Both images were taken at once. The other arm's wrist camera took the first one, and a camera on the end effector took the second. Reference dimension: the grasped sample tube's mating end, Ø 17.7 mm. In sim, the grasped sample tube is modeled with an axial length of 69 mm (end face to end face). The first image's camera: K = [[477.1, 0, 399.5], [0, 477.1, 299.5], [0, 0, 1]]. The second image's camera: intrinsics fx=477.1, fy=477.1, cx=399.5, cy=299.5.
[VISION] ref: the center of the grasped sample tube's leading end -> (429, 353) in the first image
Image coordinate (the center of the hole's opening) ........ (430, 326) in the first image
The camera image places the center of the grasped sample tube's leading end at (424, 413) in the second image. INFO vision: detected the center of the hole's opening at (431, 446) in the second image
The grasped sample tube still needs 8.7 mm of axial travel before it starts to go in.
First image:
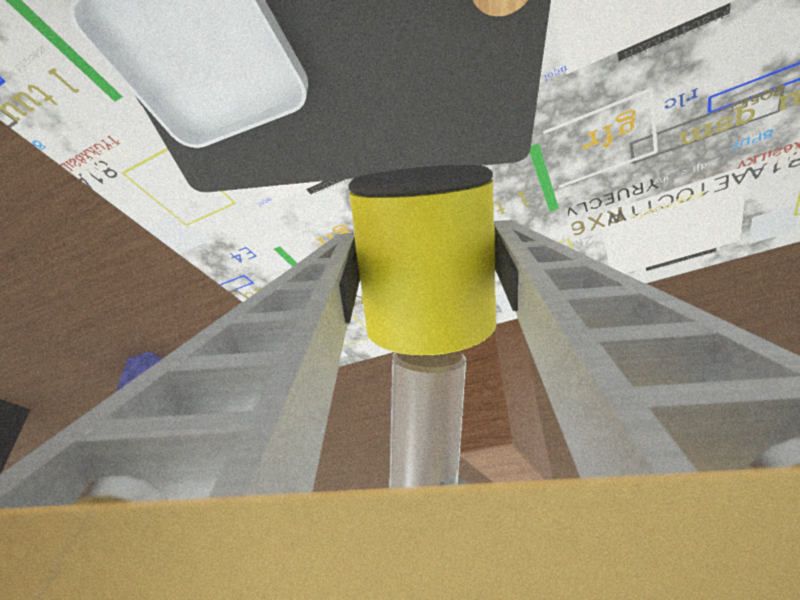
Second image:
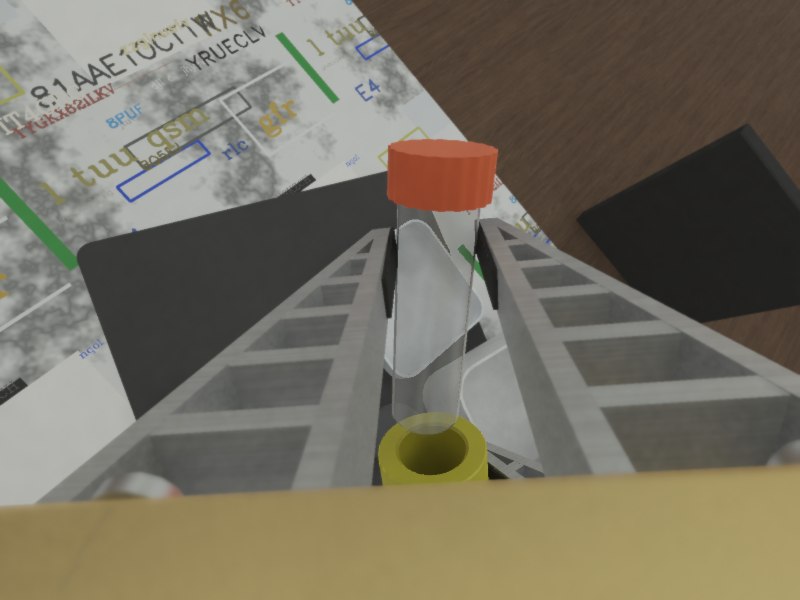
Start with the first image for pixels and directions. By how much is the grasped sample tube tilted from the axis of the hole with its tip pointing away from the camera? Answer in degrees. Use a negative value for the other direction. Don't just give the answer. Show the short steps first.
Tip at (429, 353)
30 mm back along its center line: (424, 462)
If it were straight, that would be at (437, 455)
The difference has a component of 6.4 px closer to the camera
At about 2.56 px/mm, that's 6.4 / 2.56 = 2.5 mm
Its back end leans asin(2.5 / 30) = 5° that way, so its tip points farther from the camera
So: 5
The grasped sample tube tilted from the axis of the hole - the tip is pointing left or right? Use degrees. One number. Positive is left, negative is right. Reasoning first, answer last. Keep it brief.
Tip at (429, 353)
30 mm back along its center line: (424, 462)
If it were straight, that would be at (437, 455)
The difference has a component of 13.0 px left
At about 3.85 px/mm, that's 13.0 / 3.85 = 3.4 mm
Its back end leans asin(3.4 / 30) = 7° that way, so its tip points right
So: -7
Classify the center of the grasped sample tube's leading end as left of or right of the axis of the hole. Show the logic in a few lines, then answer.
Tip at (429, 353), hole at (430, 326)
Gap along the axis ≈ 8.7 mm
Pushed straight in, it lands at (426, 320)
Its miss has a component of 3.7 px left
Scale that way ≈ 4.34 px/mm
Offset = 3.7 / 4.34 = 0.9 mm
So: Left
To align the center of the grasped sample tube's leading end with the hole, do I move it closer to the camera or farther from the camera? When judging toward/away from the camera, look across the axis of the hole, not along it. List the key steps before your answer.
The first image: tip at (429, 353), hole at (430, 326)
The second image: tip at (424, 413), hole at (431, 446)
Let g be the gap along the axis, d the offset away from the first image's camera, and s the offset to the right in the first image
s ≈ -0.9 mm
In the first image it looks 6.6 mm out along the axis: 0.91 g - 0.4 d = 6.6
In the second image it looks 8.6 mm out along the axis: 0.73 g + 0.6 d - 0.34 s = 8.6
Solving: g = 8.7 mm, d = 3.3 mm
So: Closer
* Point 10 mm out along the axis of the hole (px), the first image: (433, 365)
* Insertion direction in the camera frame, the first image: [-0.09, -0.93, -0.35]
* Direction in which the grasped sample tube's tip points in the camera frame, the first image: [0.02, -0.96, -0.27]
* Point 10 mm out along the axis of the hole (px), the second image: (428, 417)
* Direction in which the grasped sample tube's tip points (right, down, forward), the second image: [-0.03, 0.89, 0.45]
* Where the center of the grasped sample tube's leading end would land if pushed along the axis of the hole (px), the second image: (427, 438)
